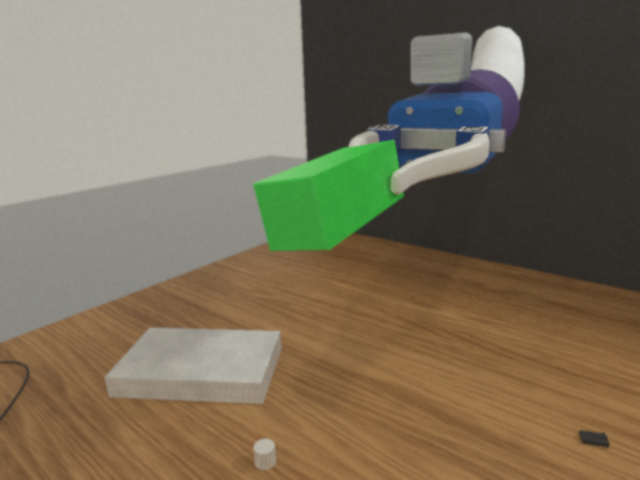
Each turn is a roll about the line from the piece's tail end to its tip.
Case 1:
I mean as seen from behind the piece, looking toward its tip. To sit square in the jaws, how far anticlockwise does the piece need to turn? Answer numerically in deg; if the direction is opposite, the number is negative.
10
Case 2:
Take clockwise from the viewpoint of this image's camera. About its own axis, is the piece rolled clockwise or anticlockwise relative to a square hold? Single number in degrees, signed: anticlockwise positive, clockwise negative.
10
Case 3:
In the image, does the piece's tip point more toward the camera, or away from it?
toward
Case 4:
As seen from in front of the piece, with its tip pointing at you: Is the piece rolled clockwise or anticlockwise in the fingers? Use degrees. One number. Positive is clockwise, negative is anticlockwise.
-10
